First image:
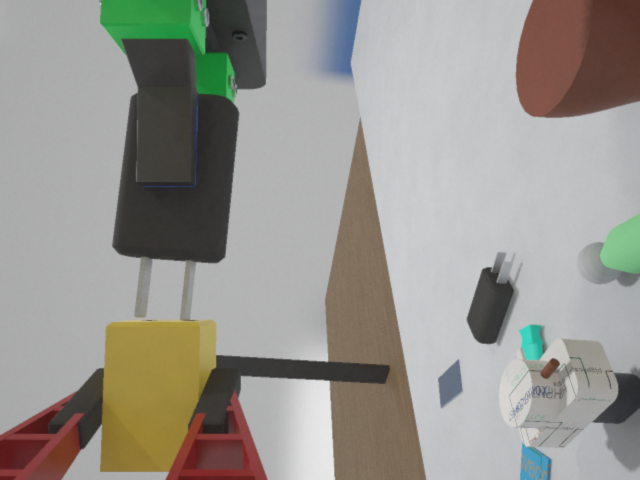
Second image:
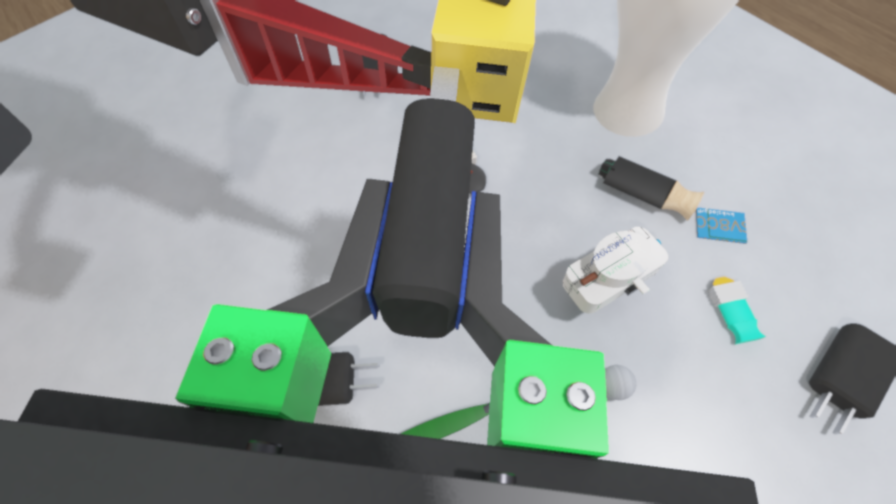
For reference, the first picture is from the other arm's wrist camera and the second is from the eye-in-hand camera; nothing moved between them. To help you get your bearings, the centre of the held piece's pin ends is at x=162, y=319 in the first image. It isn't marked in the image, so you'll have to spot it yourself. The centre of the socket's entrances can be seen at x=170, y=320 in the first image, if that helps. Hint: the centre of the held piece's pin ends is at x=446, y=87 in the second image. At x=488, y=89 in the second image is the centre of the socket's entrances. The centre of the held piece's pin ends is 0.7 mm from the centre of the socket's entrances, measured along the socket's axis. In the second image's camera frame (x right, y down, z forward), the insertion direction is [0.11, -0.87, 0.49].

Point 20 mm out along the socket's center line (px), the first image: x=172, y=254
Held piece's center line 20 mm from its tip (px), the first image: x=170, y=248
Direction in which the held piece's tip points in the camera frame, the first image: [-0.07, 0.99, -0.14]
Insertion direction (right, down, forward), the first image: [0.00, 0.99, -0.11]
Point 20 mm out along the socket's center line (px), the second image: x=482, y=145
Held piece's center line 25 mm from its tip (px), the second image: x=436, y=164
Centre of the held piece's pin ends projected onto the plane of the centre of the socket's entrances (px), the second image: x=446, y=85
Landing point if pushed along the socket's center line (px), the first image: x=162, y=321
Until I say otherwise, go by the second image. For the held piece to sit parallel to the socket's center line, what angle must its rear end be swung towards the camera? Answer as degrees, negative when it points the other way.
4
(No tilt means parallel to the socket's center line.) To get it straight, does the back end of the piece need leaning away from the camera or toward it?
Toward the camera
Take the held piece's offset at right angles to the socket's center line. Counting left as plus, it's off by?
11 mm
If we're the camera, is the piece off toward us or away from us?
away from us
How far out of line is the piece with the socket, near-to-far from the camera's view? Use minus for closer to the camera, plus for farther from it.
+1 mm
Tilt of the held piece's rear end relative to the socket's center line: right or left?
Right
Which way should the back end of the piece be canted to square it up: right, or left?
It should be canted left.
